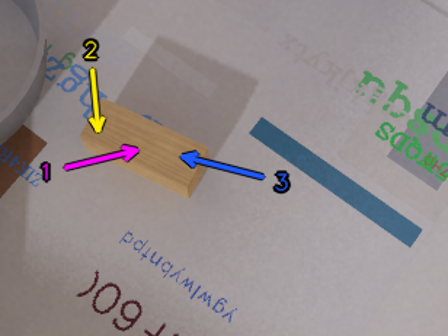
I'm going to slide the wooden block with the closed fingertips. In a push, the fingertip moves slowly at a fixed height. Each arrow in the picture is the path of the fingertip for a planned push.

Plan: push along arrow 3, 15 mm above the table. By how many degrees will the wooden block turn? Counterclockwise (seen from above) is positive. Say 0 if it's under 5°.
0
